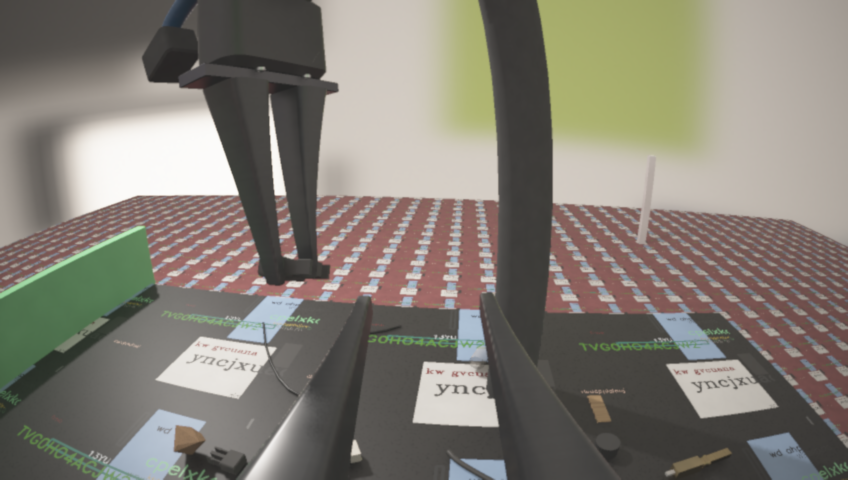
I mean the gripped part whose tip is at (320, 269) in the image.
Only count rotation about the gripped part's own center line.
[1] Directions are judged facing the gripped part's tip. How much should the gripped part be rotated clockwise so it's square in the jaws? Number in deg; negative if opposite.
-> -24
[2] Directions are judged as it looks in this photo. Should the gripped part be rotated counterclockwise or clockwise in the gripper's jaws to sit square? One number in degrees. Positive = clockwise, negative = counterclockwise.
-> -24
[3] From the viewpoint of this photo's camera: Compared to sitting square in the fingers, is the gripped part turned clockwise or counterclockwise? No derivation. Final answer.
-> clockwise
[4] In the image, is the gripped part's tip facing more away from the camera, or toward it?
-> toward
